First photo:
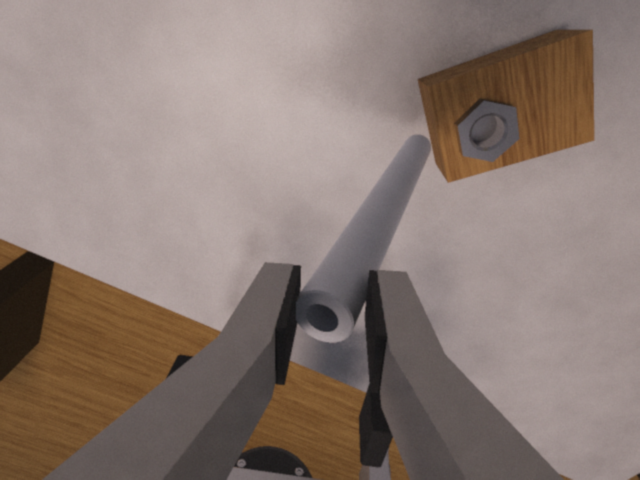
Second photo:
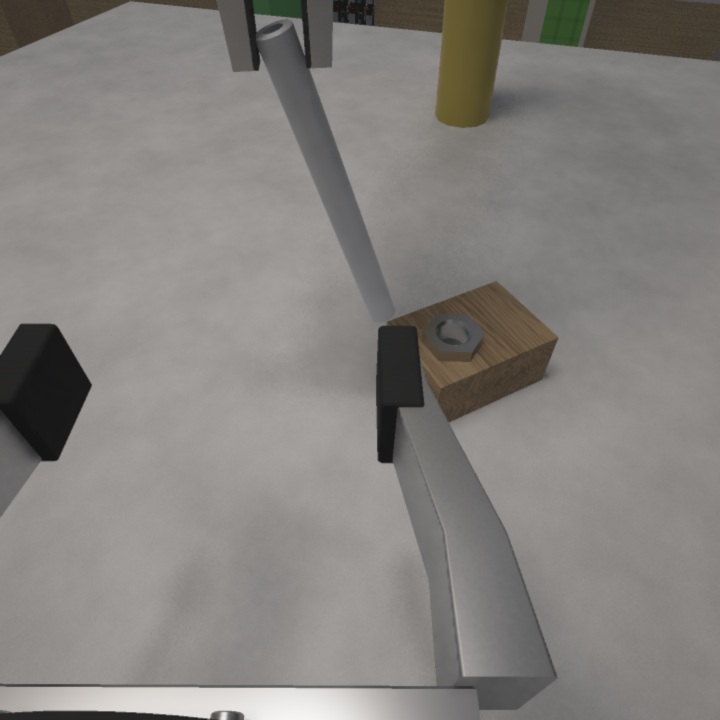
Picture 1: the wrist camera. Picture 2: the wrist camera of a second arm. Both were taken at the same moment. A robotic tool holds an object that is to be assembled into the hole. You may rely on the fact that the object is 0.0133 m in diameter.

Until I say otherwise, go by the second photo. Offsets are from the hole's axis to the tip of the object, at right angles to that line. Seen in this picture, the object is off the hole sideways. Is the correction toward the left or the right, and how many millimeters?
Toward the right, 38.0 mm
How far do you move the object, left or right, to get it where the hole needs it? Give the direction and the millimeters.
38.0 mm right
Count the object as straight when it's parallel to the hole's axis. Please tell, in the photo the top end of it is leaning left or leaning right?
left
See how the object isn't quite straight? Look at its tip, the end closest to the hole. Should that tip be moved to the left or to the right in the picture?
Left
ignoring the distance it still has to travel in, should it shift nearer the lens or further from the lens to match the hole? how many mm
further from the lens, 14.6 mm
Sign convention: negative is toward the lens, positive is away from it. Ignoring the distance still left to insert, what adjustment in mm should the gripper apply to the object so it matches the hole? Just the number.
14.6
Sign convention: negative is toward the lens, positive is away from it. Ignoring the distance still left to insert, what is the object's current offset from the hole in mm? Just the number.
-14.6
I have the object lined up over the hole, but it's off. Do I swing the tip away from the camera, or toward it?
Toward the camera.
